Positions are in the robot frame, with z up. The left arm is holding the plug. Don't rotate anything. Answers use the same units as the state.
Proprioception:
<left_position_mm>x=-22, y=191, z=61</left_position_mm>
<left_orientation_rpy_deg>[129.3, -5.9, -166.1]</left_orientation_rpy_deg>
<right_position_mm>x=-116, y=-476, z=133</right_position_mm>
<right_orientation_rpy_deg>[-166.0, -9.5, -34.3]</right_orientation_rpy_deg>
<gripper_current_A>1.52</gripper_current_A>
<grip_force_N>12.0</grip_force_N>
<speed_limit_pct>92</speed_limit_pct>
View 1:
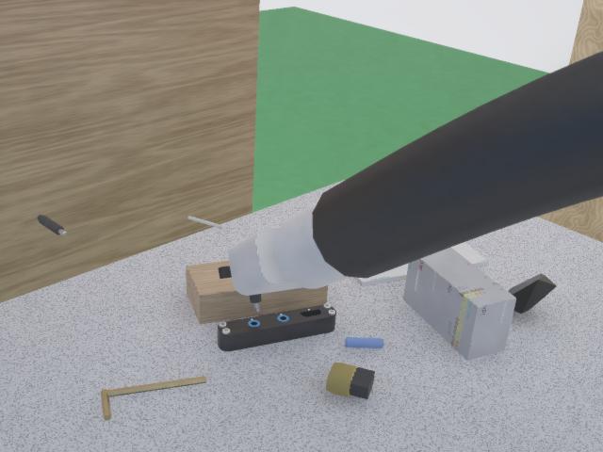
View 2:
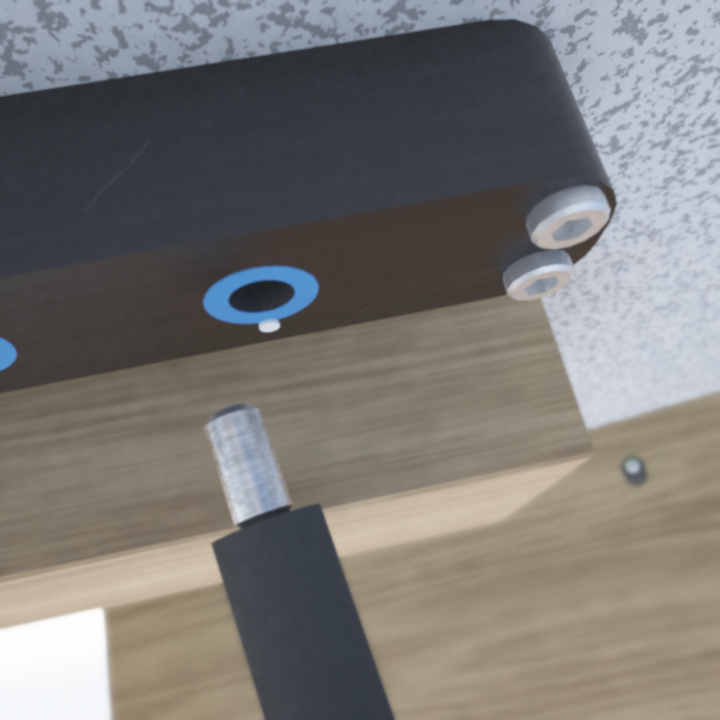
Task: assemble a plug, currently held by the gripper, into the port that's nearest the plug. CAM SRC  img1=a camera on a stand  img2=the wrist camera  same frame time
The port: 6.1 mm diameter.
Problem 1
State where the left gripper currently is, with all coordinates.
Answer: x=-22, y=191, z=61
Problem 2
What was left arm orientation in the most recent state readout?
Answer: [129.3, -5.9, -166.1]
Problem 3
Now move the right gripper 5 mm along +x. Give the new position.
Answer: x=-111, y=-476, z=133
